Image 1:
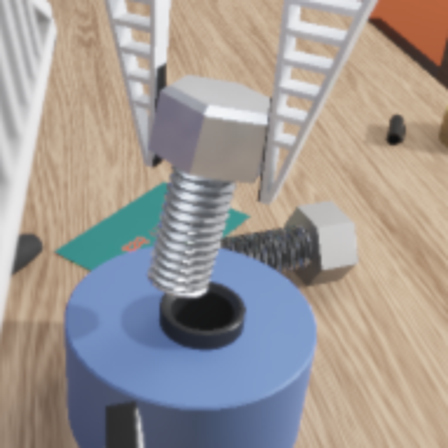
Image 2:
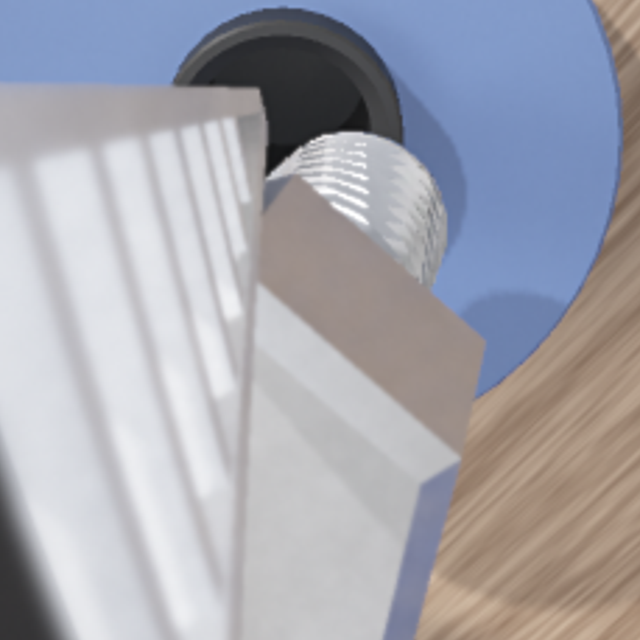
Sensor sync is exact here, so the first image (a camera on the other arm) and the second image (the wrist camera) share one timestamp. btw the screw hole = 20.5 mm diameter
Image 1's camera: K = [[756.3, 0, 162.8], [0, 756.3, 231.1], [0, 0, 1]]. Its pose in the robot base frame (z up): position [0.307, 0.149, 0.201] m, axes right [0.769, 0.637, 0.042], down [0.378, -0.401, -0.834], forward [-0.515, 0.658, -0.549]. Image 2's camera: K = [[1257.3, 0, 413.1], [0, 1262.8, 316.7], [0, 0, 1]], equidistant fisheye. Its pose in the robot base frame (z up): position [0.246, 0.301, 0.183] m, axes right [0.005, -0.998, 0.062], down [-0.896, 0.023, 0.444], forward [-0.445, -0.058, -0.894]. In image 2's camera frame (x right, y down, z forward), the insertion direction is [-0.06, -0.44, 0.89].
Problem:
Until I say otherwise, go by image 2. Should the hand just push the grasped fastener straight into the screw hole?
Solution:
No. Swing the grasped fastener's rear end 12 degrees right and 3 degrees farther from the camera, pivoting on its tip. Shift the grasped fastener 8.4 mm left and 4.5 mm closer to the camera. Then push it straight in.
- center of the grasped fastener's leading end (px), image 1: (177, 281)
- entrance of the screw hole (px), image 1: (202, 305)
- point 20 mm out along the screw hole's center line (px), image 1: (207, 254)
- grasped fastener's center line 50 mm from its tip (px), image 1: (215, 130)
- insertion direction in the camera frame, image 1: [-0.04, 0.83, 0.55]
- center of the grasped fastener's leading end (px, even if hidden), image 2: (356, 218)
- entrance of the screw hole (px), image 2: (281, 141)
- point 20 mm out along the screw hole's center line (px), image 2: (273, 206)
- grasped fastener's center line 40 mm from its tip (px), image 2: (263, 386)
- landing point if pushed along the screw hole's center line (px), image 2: (354, 180)
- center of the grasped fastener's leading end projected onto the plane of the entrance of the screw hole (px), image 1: (175, 310)
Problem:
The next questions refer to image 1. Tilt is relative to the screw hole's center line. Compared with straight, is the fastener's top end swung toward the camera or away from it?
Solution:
The top end is swung away from the camera.
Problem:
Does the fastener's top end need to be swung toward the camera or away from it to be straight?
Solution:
The top end needs to be swung toward the camera.
